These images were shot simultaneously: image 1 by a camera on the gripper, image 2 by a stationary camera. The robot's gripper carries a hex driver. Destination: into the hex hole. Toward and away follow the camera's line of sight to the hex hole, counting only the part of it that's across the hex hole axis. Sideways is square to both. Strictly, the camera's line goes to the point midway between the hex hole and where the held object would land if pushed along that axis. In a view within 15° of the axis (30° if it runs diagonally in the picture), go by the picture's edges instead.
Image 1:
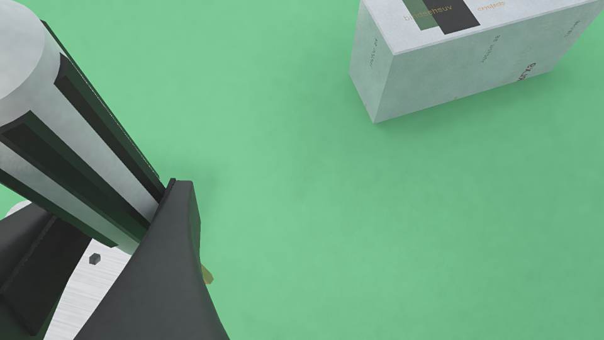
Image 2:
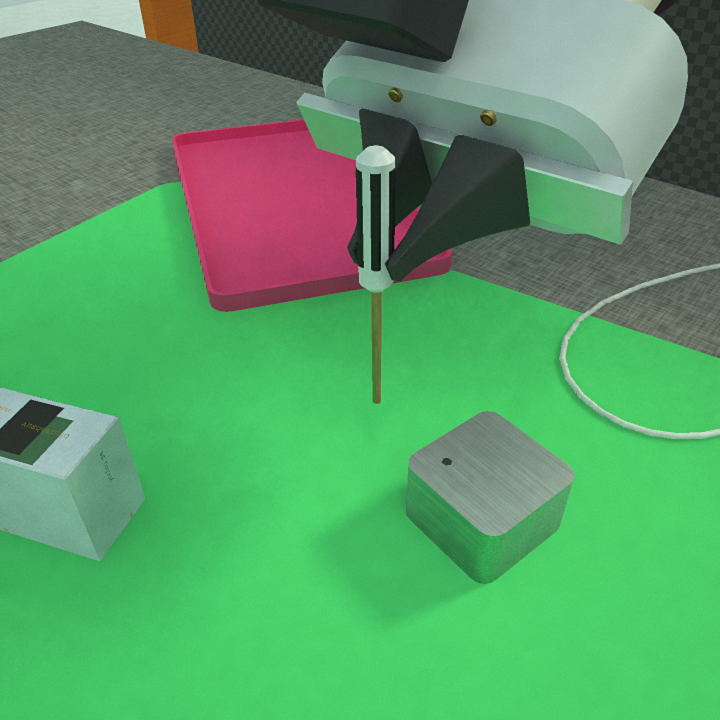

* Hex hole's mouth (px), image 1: [94, 258]
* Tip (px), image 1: [208, 279]
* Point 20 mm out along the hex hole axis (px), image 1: [57, 240]
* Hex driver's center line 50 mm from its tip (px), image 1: [152, 227]
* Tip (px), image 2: [376, 401]
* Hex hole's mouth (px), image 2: [446, 461]
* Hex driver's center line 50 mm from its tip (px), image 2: [376, 287]
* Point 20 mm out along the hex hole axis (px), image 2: [451, 420]
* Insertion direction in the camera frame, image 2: [0.00, 0.77, 0.63]
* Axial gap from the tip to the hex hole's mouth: 3.8 mm
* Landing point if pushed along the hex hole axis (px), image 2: [376, 409]
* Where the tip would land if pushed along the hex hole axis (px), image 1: [210, 281]
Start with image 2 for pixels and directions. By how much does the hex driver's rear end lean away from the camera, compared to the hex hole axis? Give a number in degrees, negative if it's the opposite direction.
1
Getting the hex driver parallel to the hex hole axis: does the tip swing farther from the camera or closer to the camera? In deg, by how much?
Farther, 1°
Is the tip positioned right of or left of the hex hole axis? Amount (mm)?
Left, 26.4 mm
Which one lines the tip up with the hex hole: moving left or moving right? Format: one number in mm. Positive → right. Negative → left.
26.4
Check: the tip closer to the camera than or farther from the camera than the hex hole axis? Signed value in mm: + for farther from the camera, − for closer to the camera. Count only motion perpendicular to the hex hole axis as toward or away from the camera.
24.0
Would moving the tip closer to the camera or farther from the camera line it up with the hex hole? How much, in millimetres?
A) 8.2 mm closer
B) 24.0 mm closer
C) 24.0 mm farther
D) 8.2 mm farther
B
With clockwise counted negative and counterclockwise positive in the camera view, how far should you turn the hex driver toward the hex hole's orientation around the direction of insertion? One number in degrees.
-13°
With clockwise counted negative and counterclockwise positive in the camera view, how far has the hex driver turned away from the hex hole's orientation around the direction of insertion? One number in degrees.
+13°
